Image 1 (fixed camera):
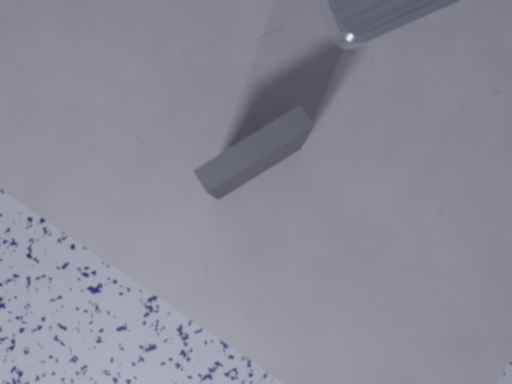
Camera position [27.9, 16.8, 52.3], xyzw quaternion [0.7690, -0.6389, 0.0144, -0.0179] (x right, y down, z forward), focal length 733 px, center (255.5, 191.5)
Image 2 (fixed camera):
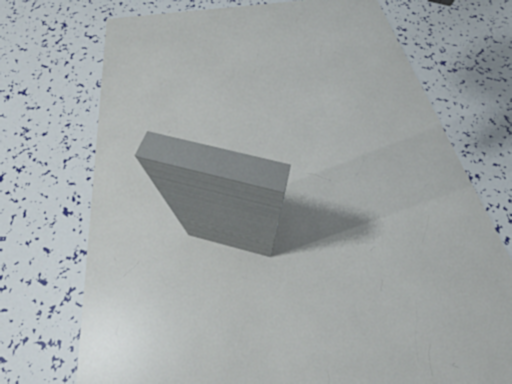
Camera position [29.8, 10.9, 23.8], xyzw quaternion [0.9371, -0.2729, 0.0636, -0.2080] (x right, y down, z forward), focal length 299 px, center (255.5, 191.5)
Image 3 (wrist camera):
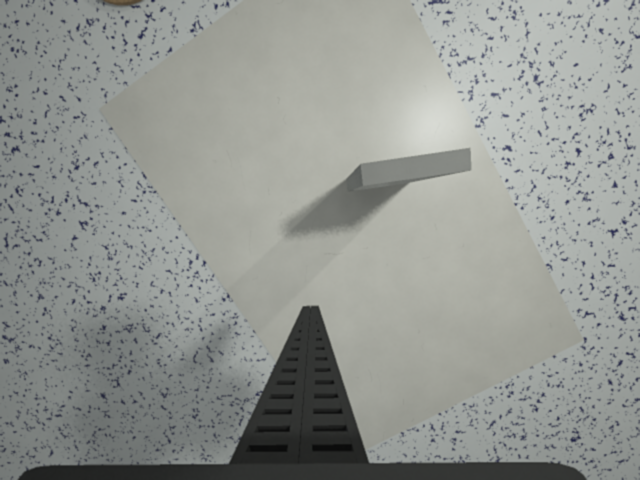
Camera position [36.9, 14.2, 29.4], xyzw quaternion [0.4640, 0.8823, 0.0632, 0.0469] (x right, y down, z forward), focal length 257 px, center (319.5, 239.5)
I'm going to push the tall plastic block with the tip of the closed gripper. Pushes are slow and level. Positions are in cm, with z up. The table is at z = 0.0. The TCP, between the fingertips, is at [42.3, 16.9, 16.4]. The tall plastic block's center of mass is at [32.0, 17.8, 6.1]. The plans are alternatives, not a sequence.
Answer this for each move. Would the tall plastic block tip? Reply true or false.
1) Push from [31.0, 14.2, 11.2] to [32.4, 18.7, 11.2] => true
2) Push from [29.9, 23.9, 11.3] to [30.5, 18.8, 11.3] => true
